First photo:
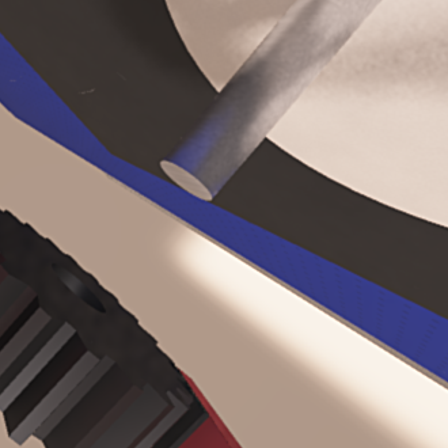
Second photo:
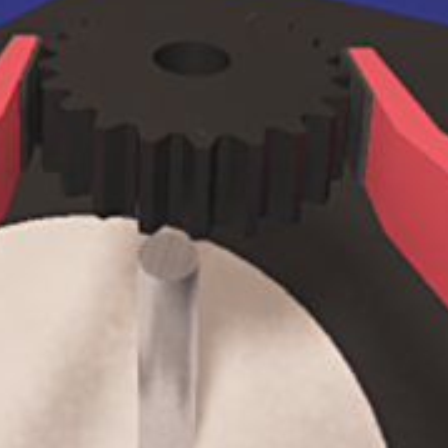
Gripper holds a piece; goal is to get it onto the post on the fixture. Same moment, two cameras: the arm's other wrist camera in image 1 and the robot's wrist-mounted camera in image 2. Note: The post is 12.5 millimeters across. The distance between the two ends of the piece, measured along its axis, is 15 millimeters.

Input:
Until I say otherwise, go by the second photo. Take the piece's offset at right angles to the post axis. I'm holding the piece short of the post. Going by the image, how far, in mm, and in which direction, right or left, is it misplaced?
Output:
3.6 mm, right

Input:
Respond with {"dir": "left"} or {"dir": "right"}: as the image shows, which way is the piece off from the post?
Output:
{"dir": "right"}

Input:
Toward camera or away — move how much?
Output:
3.0 mm away from the camera.

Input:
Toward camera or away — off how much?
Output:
3.0 mm toward the camera.

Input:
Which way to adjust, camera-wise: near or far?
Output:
Far.

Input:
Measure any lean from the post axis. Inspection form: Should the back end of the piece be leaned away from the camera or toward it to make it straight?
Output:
The back end should be leaned 2° toward the camera.

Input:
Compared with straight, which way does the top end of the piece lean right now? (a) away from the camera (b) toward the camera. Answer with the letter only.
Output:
a

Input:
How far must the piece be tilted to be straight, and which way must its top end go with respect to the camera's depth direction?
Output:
2 degrees, top end toward the camera
